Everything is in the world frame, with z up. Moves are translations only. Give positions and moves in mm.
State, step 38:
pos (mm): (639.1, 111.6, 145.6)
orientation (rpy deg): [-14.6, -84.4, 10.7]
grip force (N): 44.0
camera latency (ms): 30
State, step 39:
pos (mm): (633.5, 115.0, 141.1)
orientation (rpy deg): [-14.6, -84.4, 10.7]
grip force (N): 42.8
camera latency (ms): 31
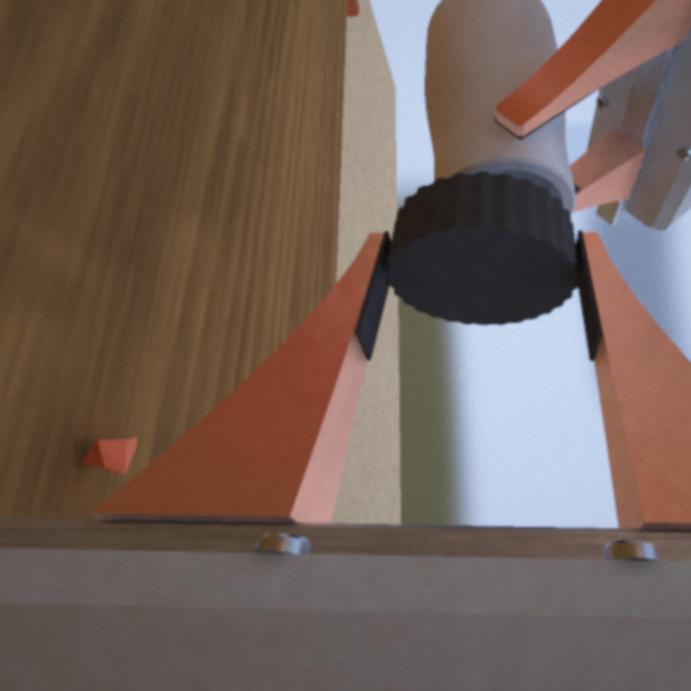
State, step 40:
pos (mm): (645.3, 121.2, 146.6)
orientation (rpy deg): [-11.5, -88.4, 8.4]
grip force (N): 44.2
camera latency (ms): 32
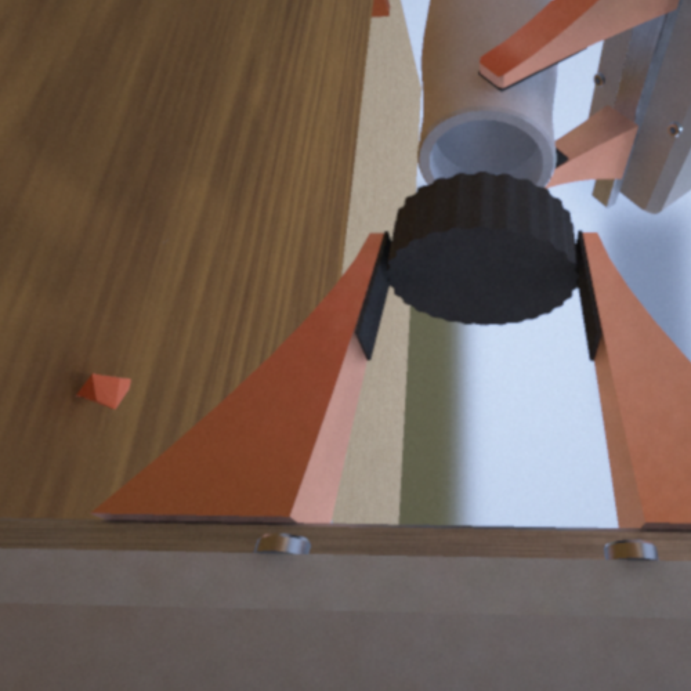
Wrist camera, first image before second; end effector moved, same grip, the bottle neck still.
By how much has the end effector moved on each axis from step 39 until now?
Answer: (11.8, 6.2, 5.5)
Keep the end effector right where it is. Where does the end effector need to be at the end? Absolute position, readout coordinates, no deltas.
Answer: (645.3, 121.2, 146.6)
